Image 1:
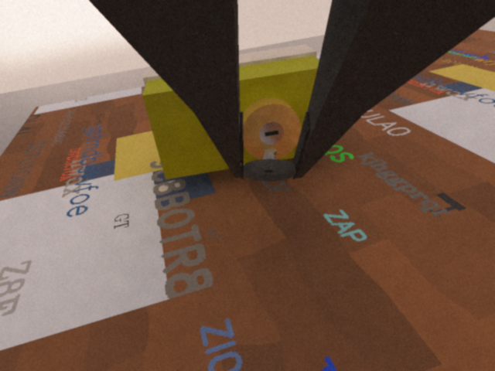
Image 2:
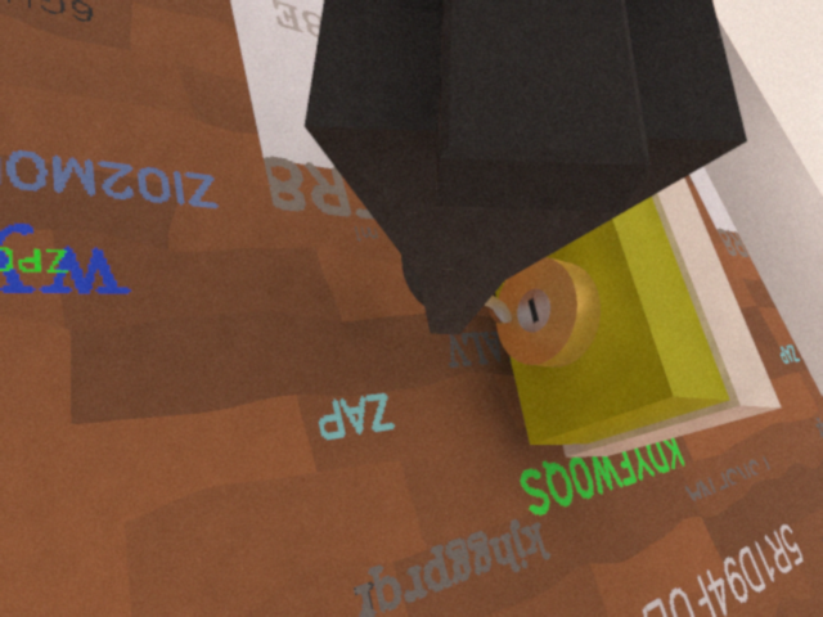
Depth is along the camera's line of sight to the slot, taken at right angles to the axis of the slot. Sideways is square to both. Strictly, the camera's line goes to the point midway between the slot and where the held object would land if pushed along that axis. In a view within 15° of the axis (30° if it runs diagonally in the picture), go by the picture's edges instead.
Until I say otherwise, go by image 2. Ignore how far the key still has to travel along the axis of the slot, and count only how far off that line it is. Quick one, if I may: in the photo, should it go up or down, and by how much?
Up, 3.7 mm
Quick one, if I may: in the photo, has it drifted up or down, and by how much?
Down, 3.7 mm
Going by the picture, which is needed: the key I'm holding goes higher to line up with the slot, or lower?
higher
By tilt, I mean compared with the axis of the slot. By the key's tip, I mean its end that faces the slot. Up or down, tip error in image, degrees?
Down 17°
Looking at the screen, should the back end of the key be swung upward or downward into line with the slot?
downward
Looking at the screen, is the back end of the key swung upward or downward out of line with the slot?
upward
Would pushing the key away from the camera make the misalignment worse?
Yes
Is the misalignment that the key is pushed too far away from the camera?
Yes
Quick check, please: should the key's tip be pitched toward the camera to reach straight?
Yes
